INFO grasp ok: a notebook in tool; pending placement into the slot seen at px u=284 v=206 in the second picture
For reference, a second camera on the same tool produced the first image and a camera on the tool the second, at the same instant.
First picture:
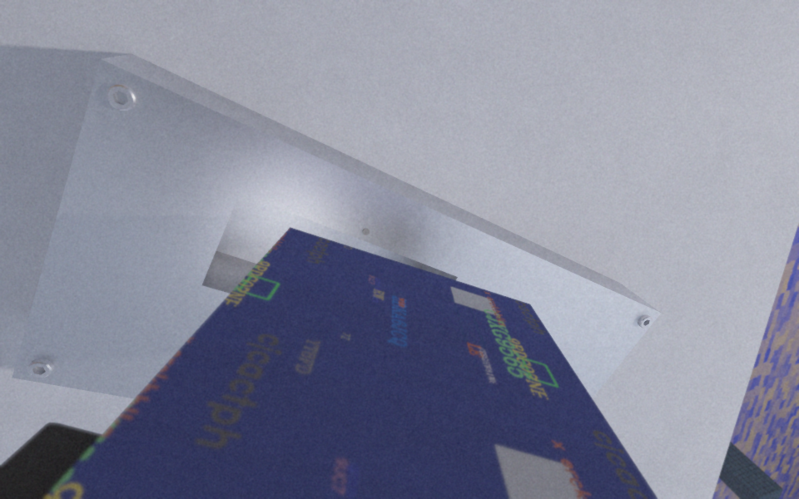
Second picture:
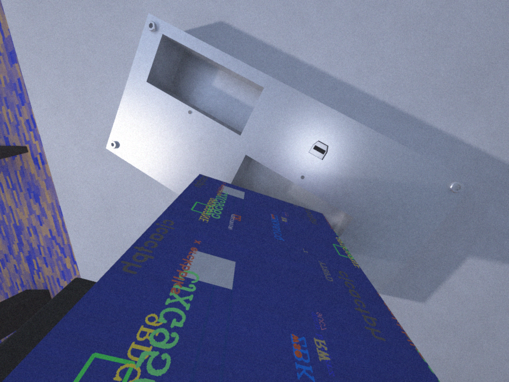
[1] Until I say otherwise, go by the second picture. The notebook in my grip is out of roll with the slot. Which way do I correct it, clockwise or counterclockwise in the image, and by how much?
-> Clockwise, by 9°.
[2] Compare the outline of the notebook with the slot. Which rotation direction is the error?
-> Counterclockwise
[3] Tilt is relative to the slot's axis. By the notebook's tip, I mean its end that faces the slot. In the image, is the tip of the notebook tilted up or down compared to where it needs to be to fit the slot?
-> up
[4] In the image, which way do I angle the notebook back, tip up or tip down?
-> Tip down
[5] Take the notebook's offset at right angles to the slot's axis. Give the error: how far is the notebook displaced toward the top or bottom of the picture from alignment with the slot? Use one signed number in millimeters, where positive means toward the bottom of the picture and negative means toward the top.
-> +1.0 mm
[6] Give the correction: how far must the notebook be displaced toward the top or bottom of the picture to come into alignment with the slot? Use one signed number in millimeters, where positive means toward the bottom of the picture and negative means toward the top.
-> -1.0 mm
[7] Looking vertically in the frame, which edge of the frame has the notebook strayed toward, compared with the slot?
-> The bottom edge
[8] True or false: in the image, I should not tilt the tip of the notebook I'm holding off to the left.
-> True
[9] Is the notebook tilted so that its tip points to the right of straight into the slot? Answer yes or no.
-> no
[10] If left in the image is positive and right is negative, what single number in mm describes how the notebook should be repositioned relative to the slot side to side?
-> -12.7 mm
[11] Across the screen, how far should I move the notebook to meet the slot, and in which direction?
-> 12.7 mm to the right
